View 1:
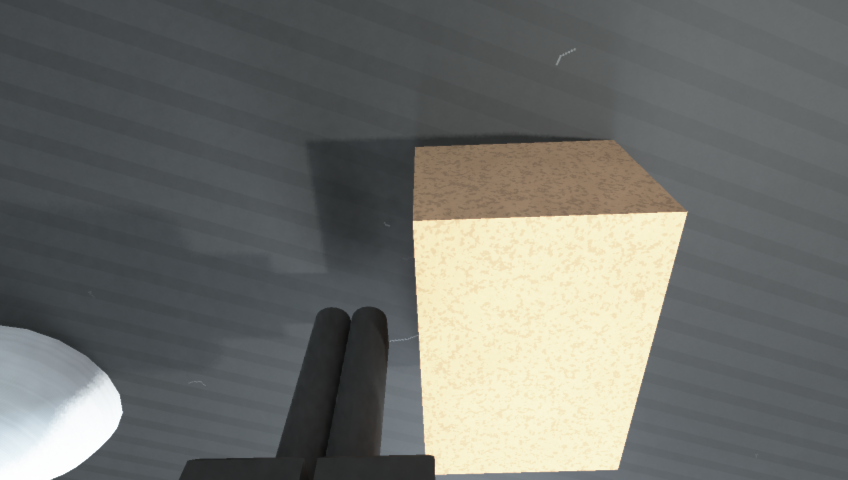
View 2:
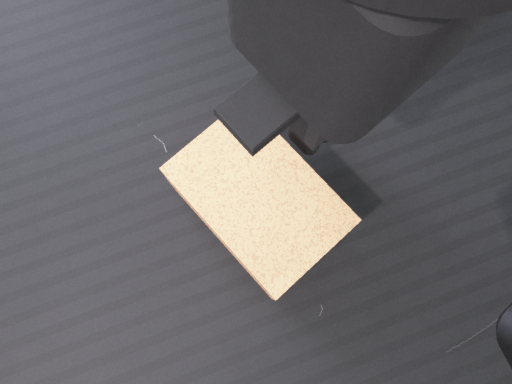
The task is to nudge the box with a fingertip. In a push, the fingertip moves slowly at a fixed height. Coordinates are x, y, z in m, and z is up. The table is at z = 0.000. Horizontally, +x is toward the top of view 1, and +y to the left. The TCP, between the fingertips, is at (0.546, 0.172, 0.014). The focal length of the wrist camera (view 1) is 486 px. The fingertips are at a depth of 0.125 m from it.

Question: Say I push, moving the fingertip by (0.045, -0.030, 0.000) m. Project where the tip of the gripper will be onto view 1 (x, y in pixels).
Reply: (481, 170)

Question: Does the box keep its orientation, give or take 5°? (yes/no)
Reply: no
